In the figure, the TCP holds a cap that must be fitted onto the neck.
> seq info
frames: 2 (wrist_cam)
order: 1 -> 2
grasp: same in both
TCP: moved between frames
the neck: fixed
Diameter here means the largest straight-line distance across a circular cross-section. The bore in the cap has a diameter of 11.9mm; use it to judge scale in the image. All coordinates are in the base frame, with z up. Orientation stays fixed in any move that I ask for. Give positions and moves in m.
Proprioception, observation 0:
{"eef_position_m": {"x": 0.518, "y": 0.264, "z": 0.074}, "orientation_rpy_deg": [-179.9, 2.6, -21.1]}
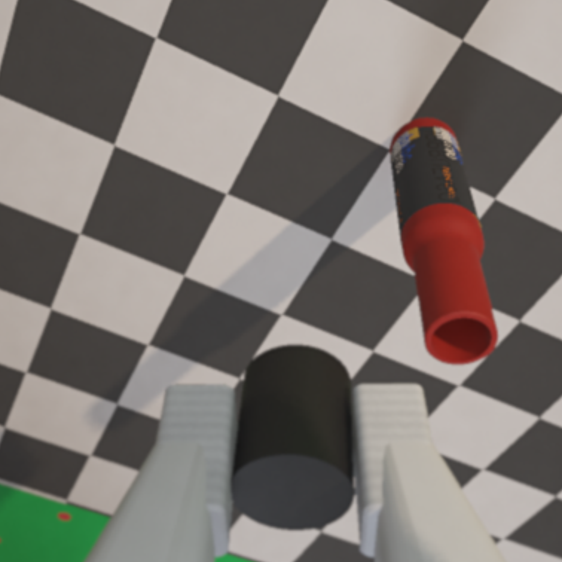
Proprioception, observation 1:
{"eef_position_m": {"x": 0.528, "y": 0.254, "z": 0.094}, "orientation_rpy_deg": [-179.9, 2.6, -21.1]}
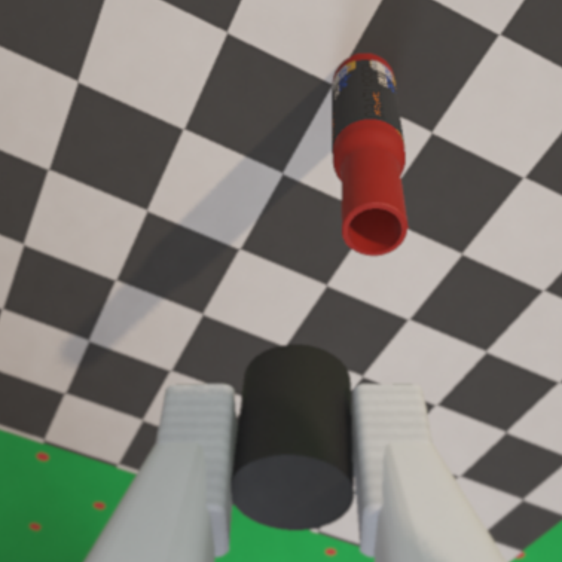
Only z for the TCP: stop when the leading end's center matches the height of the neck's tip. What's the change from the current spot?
{"x": 0.000, "y": 0.000, "z": -0.027}
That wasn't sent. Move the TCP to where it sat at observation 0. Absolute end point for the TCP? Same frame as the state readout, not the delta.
{"x": 0.518, "y": 0.264, "z": 0.074}
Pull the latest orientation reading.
[-179.9, 2.6, -21.1]
